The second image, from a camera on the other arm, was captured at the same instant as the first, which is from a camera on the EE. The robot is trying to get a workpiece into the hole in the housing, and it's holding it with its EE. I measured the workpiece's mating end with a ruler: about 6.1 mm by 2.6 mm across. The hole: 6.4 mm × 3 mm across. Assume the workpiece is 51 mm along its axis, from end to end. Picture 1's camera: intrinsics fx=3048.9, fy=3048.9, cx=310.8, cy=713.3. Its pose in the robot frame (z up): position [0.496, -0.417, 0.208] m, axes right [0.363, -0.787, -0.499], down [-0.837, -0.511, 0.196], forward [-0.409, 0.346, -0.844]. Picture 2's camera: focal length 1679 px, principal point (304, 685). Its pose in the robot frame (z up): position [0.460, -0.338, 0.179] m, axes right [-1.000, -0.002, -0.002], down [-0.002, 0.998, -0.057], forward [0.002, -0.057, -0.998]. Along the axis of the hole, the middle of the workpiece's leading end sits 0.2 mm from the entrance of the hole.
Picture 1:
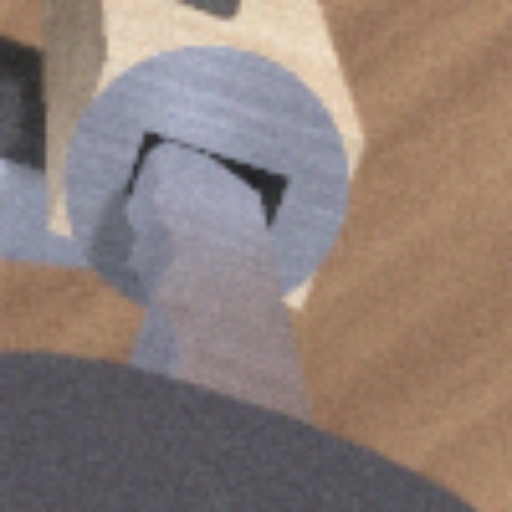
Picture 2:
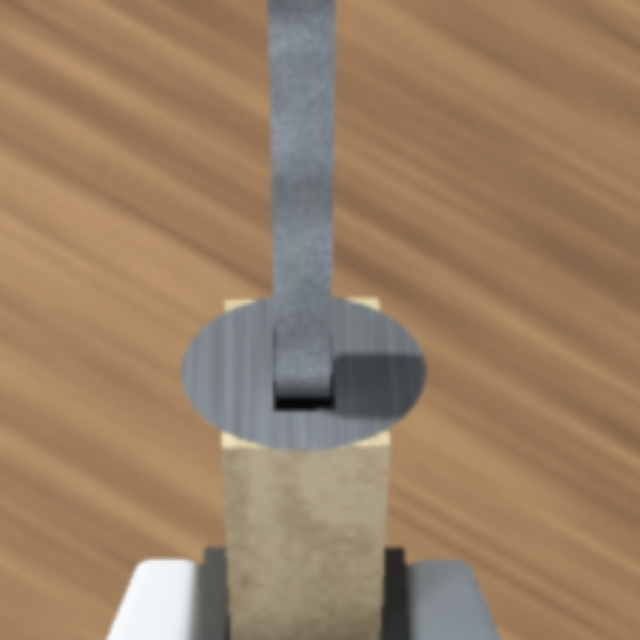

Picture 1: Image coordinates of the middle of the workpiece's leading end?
(176, 176)

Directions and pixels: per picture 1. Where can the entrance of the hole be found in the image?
(206, 186)

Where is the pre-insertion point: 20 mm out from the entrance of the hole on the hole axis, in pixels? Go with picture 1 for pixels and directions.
(238, 359)

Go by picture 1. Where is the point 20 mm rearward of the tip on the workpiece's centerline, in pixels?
(204, 348)

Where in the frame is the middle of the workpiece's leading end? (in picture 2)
(303, 384)

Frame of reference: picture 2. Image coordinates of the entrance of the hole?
(303, 369)

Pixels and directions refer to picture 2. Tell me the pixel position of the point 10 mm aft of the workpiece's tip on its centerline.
(302, 204)

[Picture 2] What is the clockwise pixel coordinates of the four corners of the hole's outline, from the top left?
(273, 329), (331, 328), (335, 411), (273, 412)

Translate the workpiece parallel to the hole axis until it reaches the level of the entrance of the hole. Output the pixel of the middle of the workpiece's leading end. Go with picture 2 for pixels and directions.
(303, 387)

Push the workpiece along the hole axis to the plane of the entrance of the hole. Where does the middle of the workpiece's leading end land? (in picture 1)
(175, 174)

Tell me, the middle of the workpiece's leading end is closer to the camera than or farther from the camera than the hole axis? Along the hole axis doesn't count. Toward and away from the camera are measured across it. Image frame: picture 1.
Closer

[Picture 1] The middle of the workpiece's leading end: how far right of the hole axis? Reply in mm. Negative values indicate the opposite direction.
-1.2

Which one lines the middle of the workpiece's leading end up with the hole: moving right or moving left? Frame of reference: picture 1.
Right

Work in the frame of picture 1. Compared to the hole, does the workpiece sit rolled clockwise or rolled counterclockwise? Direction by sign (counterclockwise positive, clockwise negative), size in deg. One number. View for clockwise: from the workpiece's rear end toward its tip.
-2
